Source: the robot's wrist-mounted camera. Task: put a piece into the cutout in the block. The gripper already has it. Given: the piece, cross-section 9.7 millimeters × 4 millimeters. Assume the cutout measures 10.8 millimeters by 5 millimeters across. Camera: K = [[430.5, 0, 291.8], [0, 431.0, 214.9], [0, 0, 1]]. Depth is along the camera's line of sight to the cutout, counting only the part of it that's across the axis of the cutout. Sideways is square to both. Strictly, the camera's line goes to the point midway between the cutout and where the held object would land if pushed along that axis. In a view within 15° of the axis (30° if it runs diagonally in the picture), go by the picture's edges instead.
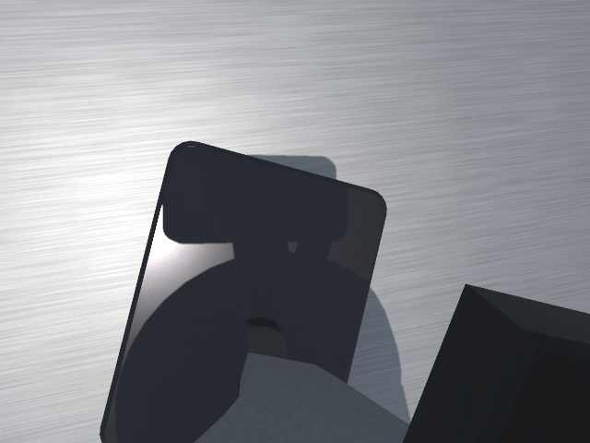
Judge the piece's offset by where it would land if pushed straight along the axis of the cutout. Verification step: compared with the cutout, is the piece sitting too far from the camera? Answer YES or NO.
NO
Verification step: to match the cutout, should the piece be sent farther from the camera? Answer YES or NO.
YES
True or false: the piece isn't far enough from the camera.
True
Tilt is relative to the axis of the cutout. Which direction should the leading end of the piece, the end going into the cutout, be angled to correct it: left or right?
left
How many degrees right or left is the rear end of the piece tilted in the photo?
10° left.
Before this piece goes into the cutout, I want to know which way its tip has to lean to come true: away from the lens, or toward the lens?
Away from the lens
